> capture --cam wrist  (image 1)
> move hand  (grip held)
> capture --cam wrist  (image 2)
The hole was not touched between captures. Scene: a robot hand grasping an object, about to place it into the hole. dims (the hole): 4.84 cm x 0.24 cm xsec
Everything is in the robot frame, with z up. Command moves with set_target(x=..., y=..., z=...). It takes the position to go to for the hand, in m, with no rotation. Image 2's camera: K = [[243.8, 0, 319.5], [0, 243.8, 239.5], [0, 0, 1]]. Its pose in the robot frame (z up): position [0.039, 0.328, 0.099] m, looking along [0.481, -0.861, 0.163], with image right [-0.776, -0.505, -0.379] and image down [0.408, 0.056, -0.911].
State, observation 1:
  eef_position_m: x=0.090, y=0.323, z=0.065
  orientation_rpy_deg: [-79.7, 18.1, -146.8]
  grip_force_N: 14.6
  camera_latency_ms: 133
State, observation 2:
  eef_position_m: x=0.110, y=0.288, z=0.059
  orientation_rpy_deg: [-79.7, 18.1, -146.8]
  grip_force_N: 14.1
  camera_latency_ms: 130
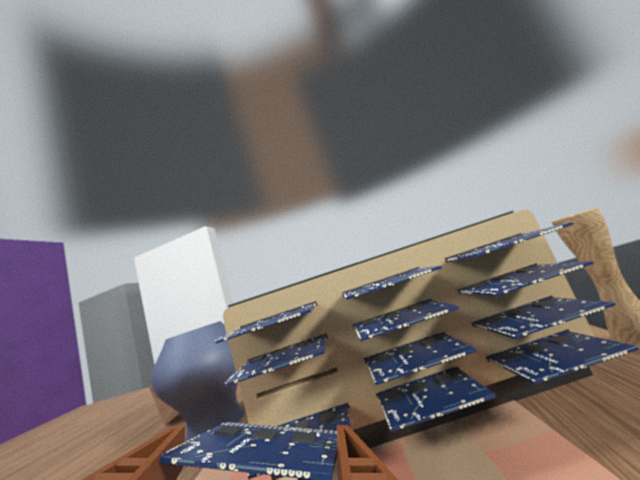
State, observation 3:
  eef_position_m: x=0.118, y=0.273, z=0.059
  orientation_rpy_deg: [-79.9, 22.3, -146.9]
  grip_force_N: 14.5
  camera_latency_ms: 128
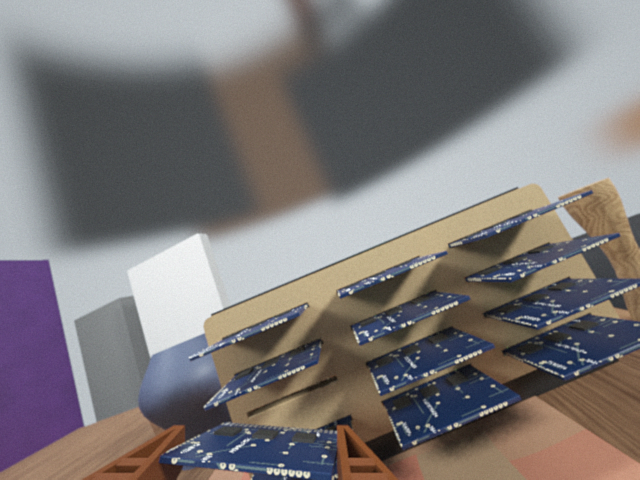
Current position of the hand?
x=0.118, y=0.273, z=0.059

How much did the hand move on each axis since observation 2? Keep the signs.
x=0.008, y=-0.015, z=0.000
